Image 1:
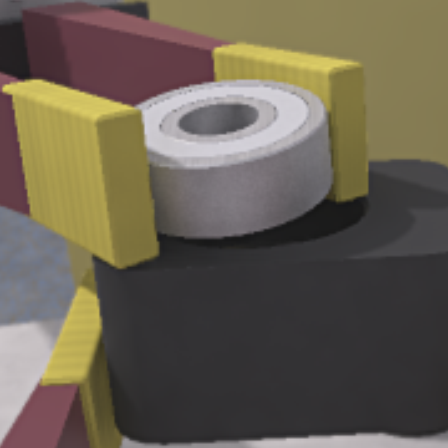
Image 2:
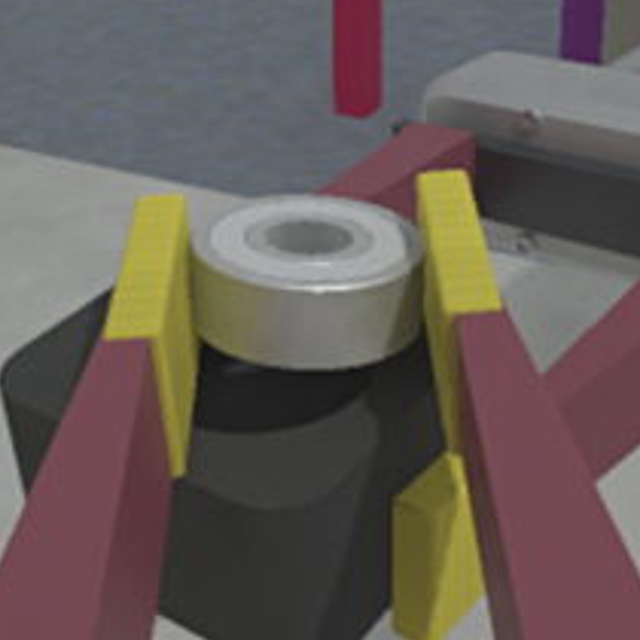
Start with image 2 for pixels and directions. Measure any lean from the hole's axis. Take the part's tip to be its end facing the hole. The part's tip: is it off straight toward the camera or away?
Toward, by 6.2°.
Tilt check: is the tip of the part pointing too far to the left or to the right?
left
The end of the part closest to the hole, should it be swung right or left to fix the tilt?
It should be swung right.
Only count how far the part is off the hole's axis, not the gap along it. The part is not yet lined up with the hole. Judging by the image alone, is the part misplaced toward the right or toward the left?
Toward the right
